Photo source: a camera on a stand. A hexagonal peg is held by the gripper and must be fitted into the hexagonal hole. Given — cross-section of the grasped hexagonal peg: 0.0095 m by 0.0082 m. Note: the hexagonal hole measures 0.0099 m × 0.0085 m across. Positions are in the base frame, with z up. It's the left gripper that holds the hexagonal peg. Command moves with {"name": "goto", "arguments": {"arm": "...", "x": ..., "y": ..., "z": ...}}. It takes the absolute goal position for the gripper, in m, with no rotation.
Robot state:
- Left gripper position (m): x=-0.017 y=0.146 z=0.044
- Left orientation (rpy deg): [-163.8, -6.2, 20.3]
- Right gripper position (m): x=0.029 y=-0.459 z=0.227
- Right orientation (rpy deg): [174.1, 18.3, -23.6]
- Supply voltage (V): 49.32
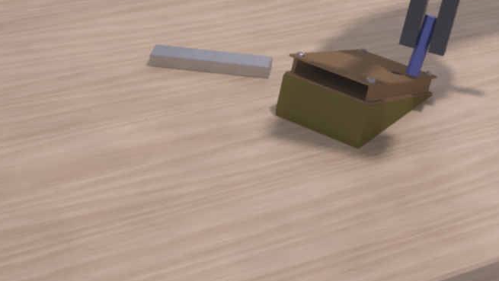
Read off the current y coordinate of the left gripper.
0.146
